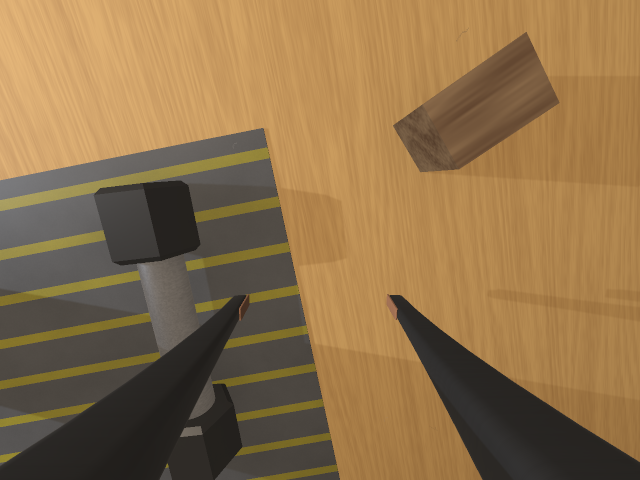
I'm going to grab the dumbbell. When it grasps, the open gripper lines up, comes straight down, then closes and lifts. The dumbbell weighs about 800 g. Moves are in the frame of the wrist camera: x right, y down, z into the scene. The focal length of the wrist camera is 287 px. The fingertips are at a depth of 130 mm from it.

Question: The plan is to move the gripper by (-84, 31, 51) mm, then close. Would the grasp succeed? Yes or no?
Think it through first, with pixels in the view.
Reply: Open fingertips: (135, 332) and (234, 332)
Their height above the table: 14 mm
Way in: clear.
The fingers overlap it by 18 mm from their tips.
Width at the pads: 24 mm
Once gripped, the pads press on it about 5° from head-on.
Weight: about 800 g
Center of mass: (178, 333), 3 mm horizontally from the middle of where it's gripped
The pads can hold that.
Answer: Yes

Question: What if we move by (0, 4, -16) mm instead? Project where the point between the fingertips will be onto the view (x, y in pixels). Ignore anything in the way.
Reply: (318, 317)

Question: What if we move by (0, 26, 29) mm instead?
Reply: (318, 335)
